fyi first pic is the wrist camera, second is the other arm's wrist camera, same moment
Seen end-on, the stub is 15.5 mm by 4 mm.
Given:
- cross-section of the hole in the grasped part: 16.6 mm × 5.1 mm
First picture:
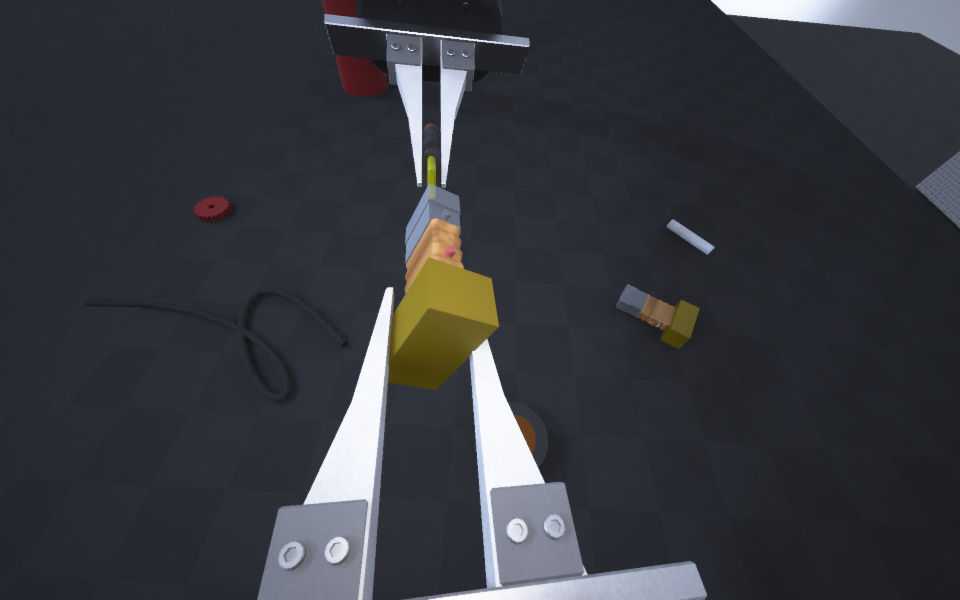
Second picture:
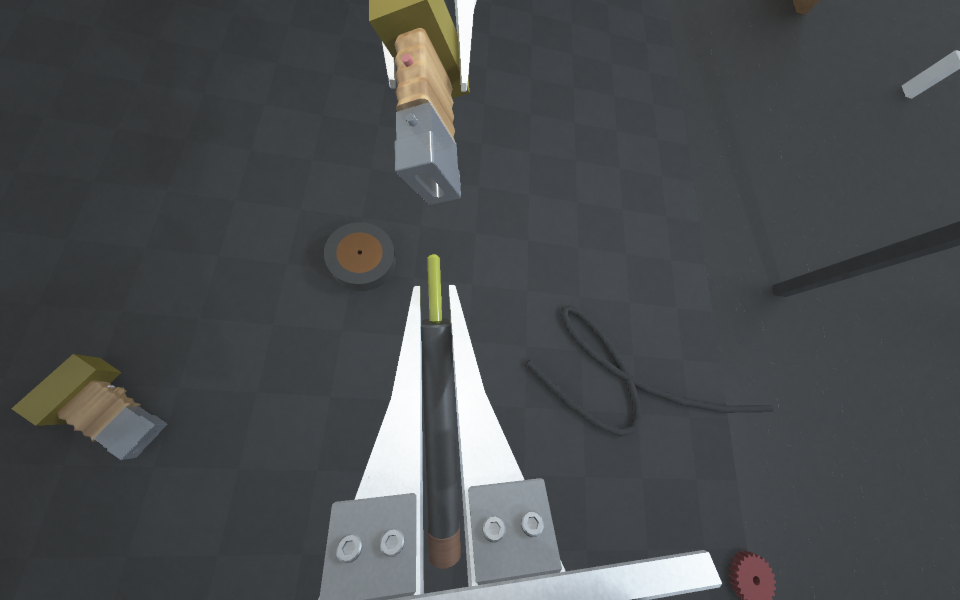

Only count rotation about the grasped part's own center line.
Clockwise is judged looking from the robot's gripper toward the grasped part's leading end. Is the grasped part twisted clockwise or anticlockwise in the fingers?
Clockwise
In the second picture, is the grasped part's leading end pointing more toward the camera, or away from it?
Toward
